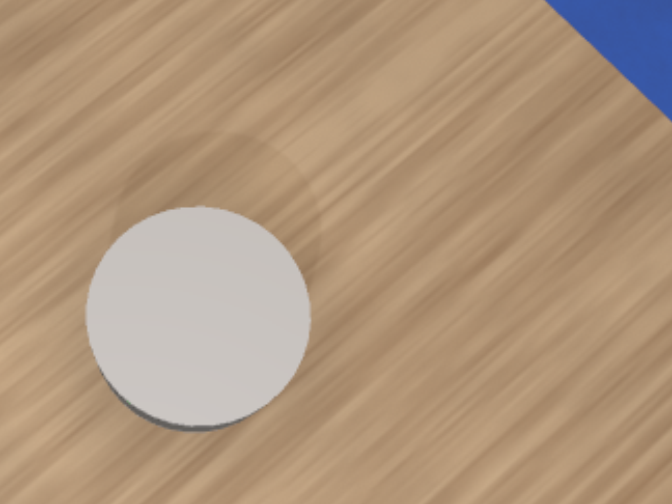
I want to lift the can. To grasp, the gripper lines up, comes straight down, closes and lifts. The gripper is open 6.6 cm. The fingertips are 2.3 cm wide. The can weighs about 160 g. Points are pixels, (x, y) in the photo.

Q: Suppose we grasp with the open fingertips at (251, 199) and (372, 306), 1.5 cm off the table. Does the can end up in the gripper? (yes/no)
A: no
